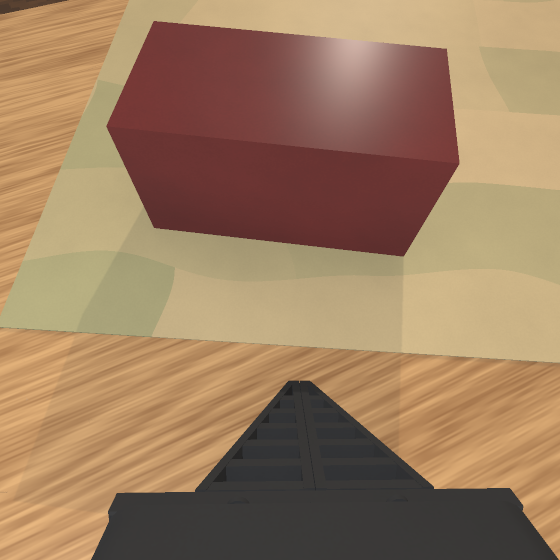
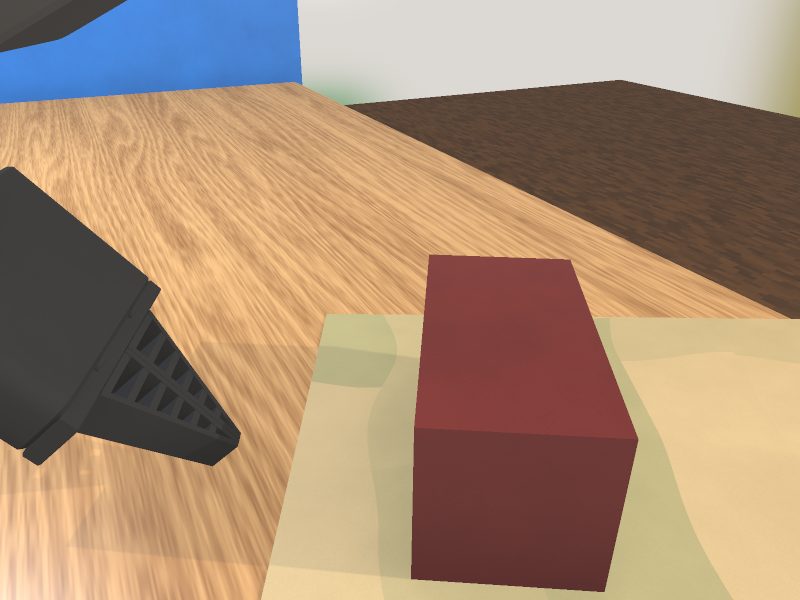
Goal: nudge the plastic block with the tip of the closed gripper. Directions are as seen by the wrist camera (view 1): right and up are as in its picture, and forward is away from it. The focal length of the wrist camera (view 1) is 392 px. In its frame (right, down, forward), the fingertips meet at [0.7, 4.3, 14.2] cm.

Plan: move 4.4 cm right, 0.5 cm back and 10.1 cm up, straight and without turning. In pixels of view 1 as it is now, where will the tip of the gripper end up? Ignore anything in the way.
[425, 112]

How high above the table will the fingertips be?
6.2 cm

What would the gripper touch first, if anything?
The plastic block

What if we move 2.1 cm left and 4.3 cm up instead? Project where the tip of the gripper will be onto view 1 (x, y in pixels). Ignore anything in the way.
[239, 279]

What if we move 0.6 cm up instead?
[298, 381]
